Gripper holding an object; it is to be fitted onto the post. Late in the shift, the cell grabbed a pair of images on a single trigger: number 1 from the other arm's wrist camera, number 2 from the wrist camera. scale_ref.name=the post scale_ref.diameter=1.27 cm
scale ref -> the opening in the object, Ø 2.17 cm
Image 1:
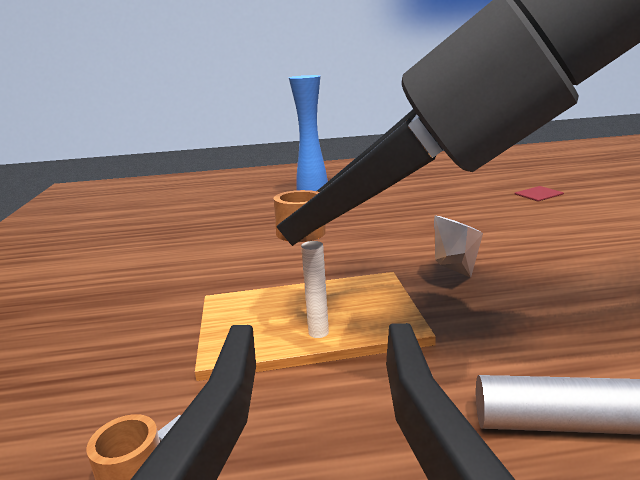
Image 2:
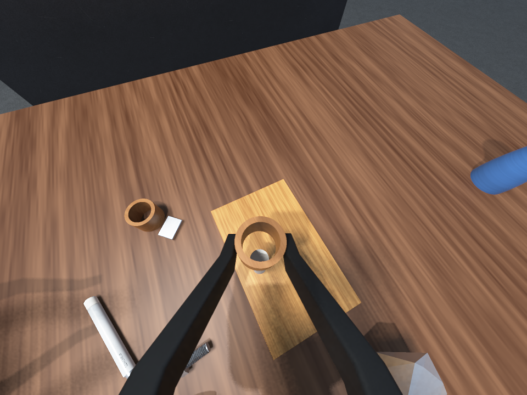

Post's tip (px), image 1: (312, 245)
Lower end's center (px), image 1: (301, 233)
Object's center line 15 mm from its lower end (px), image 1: (299, 208)
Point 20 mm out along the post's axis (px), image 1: (309, 212)
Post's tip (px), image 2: (259, 258)
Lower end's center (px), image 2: (259, 247)
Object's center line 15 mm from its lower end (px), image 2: (260, 243)
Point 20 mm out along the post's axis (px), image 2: (259, 254)
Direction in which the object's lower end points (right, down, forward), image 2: [-0.06, 0.40, 0.91]
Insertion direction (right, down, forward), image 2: [-0.02, 0.42, 0.91]
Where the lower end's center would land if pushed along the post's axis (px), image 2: (259, 249)
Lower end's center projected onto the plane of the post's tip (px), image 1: (301, 244)
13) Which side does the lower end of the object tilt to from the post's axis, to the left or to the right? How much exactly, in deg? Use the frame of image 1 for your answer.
2° left
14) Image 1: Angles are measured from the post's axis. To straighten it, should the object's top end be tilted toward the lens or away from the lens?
Toward the lens, 2 degrees.
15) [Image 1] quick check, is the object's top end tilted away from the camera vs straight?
yes
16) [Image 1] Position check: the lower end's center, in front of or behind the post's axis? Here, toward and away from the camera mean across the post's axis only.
Behind
